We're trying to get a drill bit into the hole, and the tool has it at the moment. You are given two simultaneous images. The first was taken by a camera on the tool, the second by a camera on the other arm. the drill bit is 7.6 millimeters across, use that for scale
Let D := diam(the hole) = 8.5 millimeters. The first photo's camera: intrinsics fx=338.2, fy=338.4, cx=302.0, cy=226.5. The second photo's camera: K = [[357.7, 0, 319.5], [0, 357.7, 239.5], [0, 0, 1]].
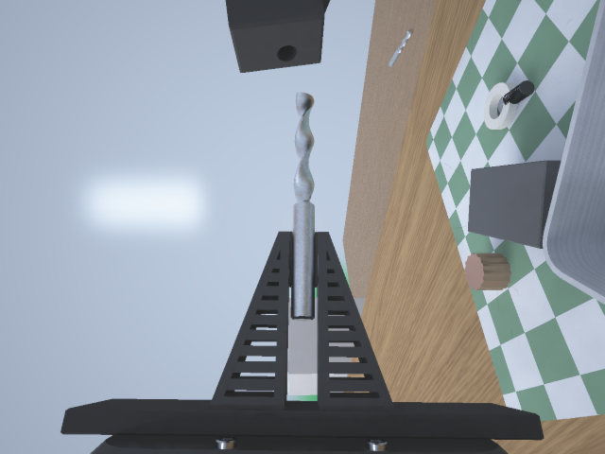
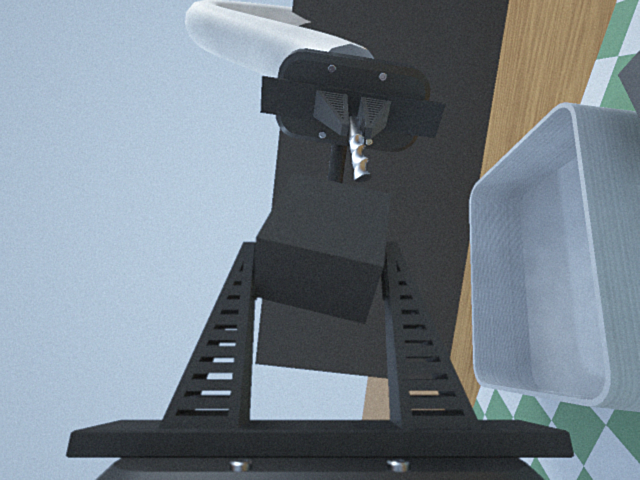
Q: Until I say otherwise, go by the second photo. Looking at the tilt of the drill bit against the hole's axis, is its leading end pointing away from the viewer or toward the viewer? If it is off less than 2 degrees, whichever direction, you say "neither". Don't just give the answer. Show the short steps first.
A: Leading end at (363, 178)
50 mm back along its center line: (356, 140)
If it were straight, that would be at (374, 134)
The difference has a component of 9.8 px away from the viewer
At about 1.83 px/mm, that's 9.8 / 1.83 = 5.4 mm
Its tail end leans asin(5.4 / 50) = 6° that way, so its leading end points toward the viewer
So: Toward

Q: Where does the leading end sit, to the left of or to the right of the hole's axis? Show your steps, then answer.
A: Leading end at (363, 178), hole at (346, 203)
Gap along the axis ≈ 20.2 mm
Pushed straight in, it lands at (357, 203)
Its miss has a component of 11.0 px to the right
Scale that way ≈ 2.67 px/mm
Offset = 11.0 / 2.67 = 4.1 mm
So: Right

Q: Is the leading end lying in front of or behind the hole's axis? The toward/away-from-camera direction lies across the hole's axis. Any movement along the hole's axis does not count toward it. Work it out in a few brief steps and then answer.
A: The second photo: leading end at (363, 178), hole at (346, 203)
The first photo: leading end at (304, 95), hole at (287, 53)
Let g be the gap along the axis, d the offset away from the second photo's camera, and s the offset to the right in the second photo
s ≈ 4.1 mm
In the second photo it looks 12.2 mm out along the axis: 0.54 g - 0.84 d + 0.02 s = 12.2
In the first photo it looks 16.2 mm out along the axis: 0.74 g - 0.67 d + 0.04 s = 16.2
Solving: g = 20.6 mm, d = -1.2 mm
So: In front

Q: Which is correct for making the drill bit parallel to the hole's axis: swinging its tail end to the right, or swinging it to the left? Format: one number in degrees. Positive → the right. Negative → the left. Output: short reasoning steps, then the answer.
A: Leading end at (363, 178)
50 mm back along its center line: (356, 140)
If it were straight, that would be at (374, 134)
The difference has a component of 15.3 px to the left
At about 1.89 px/mm, that's 15.3 / 1.89 = 8.1 mm
Its tail end leans asin(8.1 / 50) = 9° that way, so its leading end points to the right
So: +9

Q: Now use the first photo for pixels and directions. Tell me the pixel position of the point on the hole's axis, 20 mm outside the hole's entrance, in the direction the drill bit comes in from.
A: (294, 94)

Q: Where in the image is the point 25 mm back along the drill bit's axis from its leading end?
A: (304, 148)

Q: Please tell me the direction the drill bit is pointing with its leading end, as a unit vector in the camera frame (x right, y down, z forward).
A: [0.01, -0.93, 0.36]

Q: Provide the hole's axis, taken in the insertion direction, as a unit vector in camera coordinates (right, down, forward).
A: [-0.15, -0.95, 0.26]

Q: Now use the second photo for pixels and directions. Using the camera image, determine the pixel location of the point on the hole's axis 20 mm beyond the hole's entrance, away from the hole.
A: (353, 179)

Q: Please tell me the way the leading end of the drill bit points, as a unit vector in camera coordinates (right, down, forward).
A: [-0.03, 0.55, -0.84]

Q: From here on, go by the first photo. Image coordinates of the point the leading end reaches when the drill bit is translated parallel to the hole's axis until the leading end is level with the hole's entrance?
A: (297, 55)
